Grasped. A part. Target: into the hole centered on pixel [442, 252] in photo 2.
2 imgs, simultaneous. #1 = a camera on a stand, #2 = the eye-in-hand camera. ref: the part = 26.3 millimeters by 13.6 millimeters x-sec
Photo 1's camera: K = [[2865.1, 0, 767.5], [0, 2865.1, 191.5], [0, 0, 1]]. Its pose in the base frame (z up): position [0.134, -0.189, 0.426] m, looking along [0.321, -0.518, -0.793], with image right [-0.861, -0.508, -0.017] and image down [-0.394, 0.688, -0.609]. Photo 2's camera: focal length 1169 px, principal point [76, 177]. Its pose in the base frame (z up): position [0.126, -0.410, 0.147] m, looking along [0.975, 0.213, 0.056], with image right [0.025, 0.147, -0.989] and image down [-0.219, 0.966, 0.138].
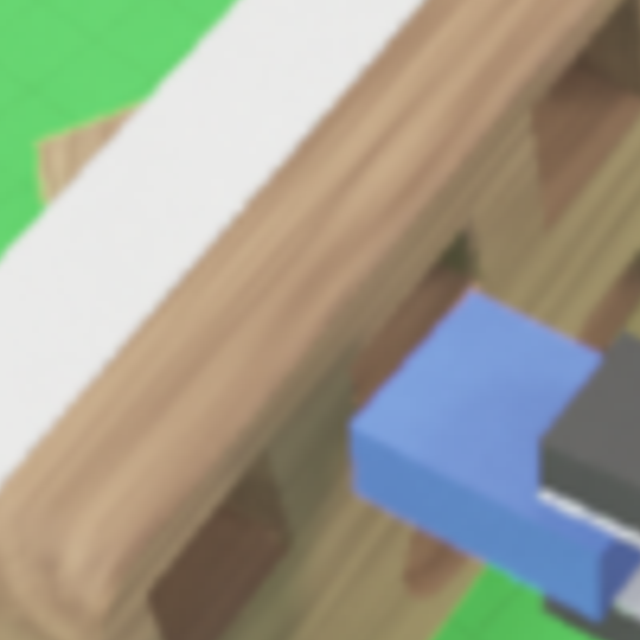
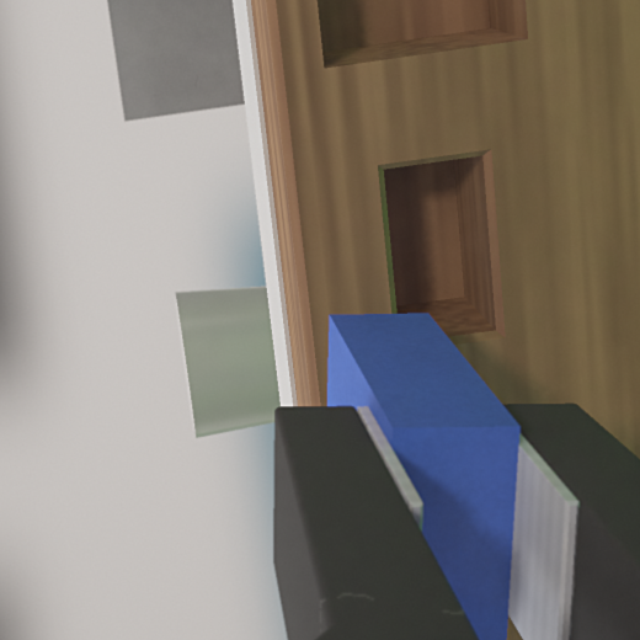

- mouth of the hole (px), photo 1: [418, 324]
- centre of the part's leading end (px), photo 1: [414, 392]
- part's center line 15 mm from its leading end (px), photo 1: [512, 441]
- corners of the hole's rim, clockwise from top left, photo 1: [469, 223], [479, 284], [367, 425], [353, 365]
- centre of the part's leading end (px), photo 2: [375, 402]
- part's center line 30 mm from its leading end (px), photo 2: [434, 508]
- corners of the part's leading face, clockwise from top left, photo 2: [329, 314], [428, 313], [420, 488], [325, 489]
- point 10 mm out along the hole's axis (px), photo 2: [462, 273]
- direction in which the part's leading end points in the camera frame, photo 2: [0.02, -0.22, 0.98]
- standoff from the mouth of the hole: 12.7 mm
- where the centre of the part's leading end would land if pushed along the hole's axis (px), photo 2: [356, 368]
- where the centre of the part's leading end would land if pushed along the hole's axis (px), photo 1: [334, 351]

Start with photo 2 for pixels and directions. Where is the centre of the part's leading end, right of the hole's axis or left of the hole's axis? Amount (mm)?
left, 11.6 mm

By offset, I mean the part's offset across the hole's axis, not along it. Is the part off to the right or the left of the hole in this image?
The left

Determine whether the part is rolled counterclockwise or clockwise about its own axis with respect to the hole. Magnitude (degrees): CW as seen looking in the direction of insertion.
clockwise, 7.1°

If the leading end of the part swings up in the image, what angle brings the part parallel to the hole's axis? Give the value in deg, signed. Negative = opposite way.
0.0

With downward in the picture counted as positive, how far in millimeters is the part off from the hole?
+18.3 mm

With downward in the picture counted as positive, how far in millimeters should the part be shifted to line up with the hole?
-18.3 mm

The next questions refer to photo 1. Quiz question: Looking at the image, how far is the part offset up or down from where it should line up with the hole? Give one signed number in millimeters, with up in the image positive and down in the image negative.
-8.2 mm

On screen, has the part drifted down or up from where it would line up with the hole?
Down
